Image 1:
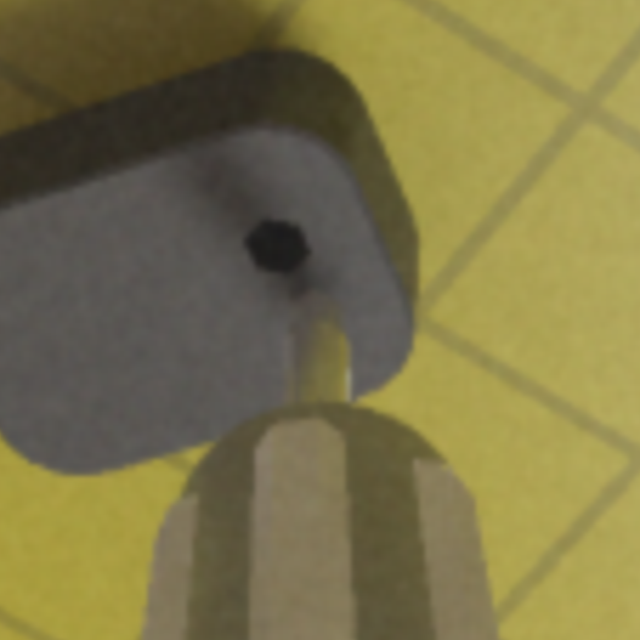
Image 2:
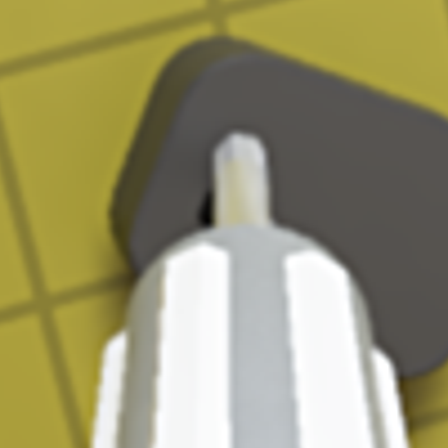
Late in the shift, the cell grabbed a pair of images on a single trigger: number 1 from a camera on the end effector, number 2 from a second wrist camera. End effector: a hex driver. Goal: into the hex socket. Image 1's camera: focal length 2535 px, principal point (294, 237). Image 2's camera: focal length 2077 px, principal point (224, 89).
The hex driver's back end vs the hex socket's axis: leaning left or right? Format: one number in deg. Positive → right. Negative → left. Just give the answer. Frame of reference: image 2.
-12

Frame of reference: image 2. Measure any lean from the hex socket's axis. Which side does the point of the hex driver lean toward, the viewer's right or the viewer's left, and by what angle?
The viewer's right, 12°

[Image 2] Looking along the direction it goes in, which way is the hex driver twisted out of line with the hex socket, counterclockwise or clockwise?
It's twisted 19° clockwise out of line.

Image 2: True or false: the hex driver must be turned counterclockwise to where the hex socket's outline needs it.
True

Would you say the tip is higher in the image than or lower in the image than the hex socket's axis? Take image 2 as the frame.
higher

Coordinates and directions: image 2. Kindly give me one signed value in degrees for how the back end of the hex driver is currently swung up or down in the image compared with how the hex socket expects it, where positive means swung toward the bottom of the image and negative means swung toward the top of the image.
+7°

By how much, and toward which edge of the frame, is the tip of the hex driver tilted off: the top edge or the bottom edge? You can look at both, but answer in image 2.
7° toward the top edge
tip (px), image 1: (315, 316)
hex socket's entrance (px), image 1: (277, 246)
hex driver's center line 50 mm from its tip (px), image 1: (321, 516)
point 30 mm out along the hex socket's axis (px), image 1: (251, 420)
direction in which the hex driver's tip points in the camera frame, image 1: [0.00, -0.28, 0.96]
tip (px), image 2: (240, 155)
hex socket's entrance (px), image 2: (223, 212)
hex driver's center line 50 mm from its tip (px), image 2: (245, 319)
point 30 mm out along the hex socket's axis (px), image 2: (283, 273)
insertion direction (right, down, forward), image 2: [-0.21, -0.16, 0.96]
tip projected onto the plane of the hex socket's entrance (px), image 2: (236, 151)
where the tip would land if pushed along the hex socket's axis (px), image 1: (316, 305)

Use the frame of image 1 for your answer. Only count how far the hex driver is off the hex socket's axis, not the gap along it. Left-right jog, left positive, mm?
5 mm

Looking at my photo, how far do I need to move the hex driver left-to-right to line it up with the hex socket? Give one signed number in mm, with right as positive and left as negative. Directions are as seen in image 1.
-5 mm

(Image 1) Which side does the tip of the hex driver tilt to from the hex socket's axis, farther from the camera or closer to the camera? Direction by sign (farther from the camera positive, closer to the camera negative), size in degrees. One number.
14
